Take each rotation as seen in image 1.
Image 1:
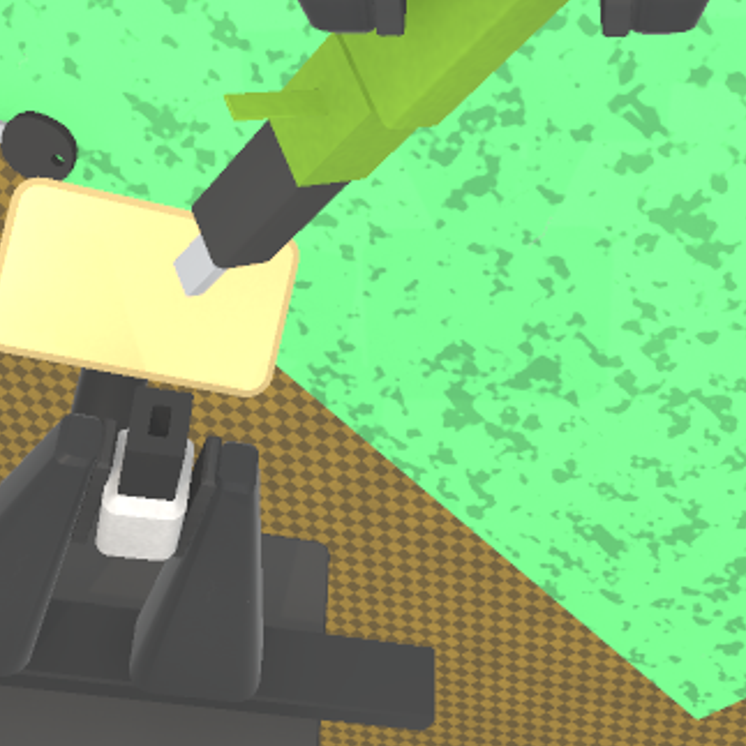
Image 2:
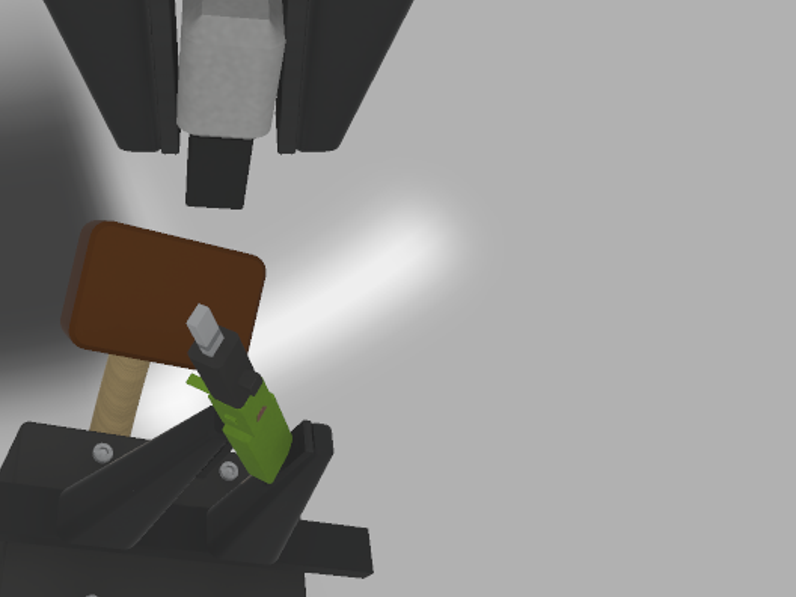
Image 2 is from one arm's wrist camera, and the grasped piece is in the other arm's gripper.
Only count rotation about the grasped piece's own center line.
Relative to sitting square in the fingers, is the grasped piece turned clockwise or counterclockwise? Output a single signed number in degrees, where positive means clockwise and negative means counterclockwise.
-31

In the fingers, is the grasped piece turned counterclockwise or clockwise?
Counterclockwise
